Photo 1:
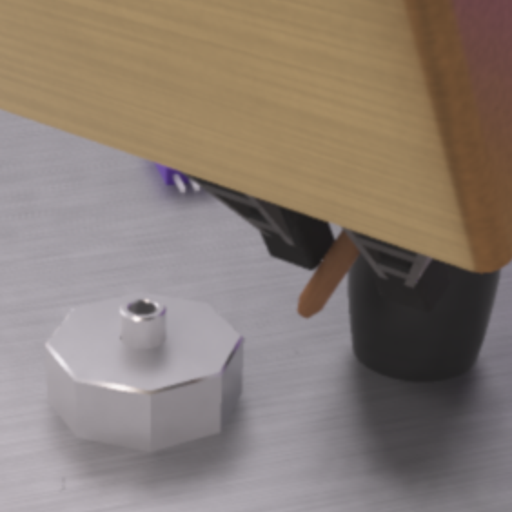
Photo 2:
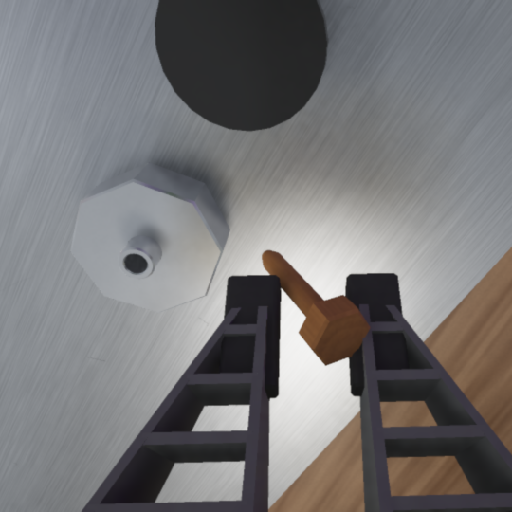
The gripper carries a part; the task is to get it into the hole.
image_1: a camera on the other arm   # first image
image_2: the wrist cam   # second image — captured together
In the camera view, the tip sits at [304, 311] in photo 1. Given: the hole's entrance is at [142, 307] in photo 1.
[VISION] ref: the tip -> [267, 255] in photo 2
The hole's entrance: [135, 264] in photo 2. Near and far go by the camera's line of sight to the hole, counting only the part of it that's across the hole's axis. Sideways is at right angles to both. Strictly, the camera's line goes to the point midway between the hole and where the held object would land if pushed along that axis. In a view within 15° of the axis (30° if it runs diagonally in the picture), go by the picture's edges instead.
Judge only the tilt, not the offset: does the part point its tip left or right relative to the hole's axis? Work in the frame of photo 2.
left

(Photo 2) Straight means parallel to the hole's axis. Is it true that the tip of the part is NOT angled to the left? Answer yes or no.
no

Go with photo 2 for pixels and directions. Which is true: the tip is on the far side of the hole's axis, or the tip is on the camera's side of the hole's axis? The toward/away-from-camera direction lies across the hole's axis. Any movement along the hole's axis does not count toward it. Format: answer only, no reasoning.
camera's side

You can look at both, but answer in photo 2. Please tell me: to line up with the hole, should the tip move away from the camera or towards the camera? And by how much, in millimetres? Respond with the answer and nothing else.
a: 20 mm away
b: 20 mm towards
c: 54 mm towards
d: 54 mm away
a
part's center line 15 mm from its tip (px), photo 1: [341, 255]
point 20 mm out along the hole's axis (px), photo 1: [142, 209]
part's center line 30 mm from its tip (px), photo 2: [337, 333]
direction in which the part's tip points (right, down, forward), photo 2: [-0.48, -0.43, 0.76]
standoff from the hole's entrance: 8 mm
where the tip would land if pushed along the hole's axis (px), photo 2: [270, 239]
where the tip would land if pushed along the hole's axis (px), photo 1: [302, 351]

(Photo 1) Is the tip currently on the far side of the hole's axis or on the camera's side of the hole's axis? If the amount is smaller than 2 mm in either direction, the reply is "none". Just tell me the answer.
camera's side

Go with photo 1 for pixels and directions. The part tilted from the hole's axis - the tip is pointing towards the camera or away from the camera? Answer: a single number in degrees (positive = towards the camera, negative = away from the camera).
-18
